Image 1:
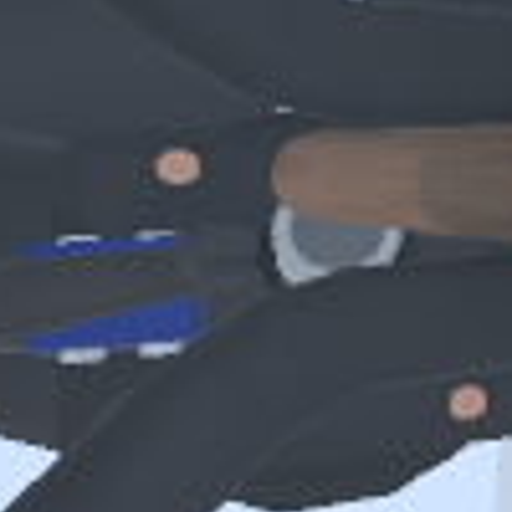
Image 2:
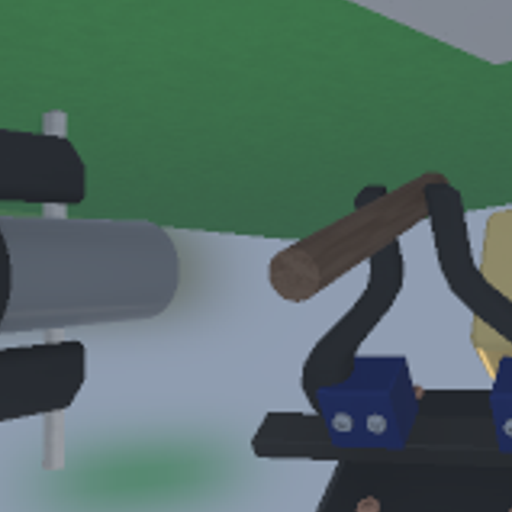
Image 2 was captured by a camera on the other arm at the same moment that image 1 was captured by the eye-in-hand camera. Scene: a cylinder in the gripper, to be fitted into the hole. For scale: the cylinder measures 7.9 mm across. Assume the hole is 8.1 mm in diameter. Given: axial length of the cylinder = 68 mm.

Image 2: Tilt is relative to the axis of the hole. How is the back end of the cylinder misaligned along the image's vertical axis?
Tilted up

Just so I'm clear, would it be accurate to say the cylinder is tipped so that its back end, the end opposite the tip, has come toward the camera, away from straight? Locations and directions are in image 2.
No

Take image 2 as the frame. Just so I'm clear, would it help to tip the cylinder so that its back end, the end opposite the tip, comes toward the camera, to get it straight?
Yes

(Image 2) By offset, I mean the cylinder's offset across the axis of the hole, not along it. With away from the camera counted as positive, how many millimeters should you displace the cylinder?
1.5 mm

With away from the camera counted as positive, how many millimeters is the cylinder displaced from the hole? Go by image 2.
-1.5 mm

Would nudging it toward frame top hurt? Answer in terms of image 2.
No

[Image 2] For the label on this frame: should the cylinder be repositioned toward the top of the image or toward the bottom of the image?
Top
